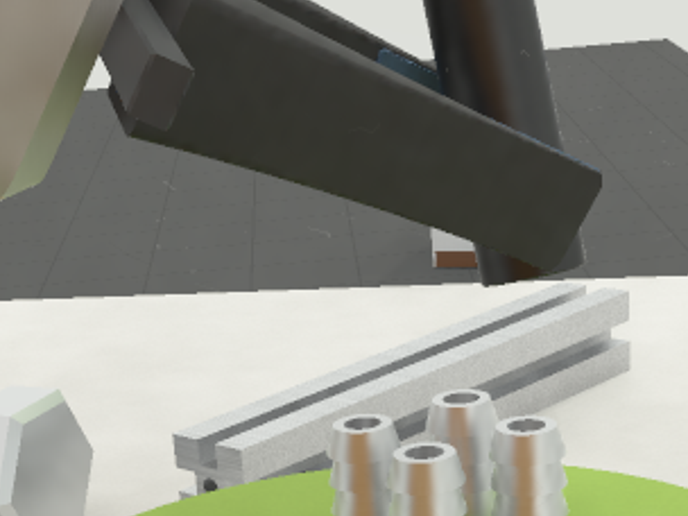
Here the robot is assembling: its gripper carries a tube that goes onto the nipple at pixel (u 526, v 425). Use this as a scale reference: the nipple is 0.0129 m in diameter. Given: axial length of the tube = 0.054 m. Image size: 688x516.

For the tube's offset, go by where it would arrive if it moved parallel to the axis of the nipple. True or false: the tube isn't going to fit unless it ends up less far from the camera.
True
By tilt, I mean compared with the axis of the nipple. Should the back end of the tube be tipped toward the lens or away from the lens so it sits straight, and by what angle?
Toward the lens, 11°
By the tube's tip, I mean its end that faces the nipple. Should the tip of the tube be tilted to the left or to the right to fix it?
The tip should be tilted to the left.
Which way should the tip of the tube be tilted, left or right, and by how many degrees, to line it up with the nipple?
Left, 9 degrees
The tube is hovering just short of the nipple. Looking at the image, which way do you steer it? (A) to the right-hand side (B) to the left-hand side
B
